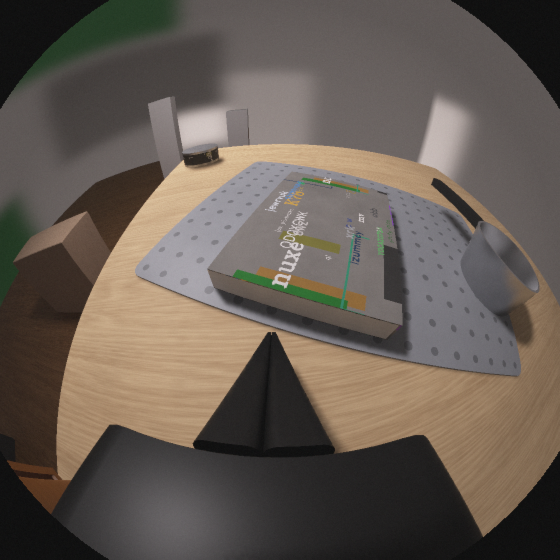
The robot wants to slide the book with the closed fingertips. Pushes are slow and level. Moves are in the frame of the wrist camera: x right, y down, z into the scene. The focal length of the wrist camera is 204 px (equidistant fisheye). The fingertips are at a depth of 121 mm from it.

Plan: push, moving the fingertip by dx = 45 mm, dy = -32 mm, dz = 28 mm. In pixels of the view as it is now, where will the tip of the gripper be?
(334, 283)

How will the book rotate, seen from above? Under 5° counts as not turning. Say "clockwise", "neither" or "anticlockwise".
anticlockwise
